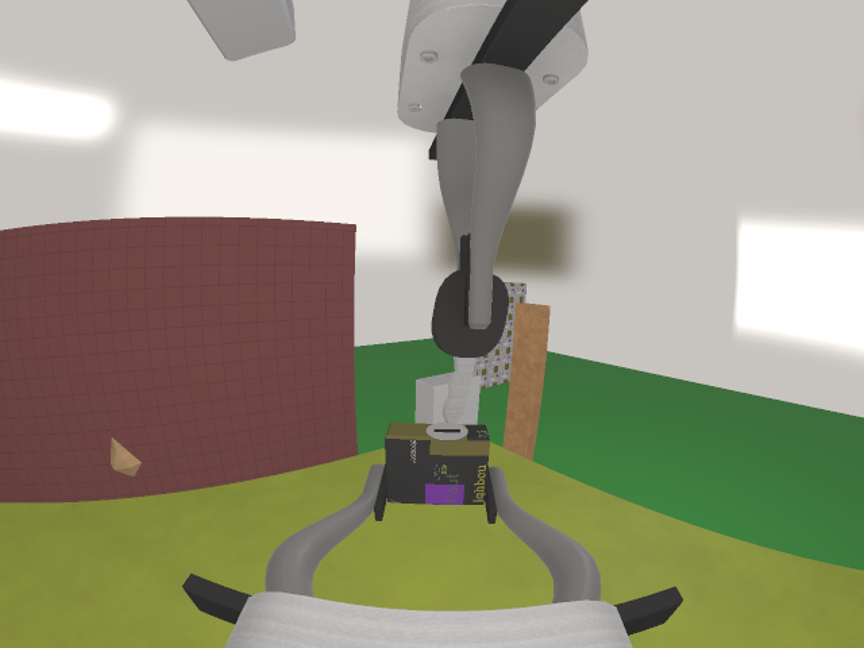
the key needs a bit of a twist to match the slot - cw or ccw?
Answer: cw

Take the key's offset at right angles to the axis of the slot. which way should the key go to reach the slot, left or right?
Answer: left

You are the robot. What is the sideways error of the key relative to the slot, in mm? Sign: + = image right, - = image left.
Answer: +0.8 mm

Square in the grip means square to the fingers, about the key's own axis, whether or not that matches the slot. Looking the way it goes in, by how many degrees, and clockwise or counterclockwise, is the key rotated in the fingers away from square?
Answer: It's rotated 23° counterclockwise away from square.

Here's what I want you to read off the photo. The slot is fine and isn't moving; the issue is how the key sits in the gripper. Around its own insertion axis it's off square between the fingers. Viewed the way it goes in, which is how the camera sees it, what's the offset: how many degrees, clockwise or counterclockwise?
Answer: 23 degrees counterclockwise

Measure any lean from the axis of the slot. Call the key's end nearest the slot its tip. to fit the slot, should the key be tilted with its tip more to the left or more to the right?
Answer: right

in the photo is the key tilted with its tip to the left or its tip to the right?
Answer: left

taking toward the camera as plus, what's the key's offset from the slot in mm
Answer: +3.5 mm

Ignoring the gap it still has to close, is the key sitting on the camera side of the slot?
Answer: Yes
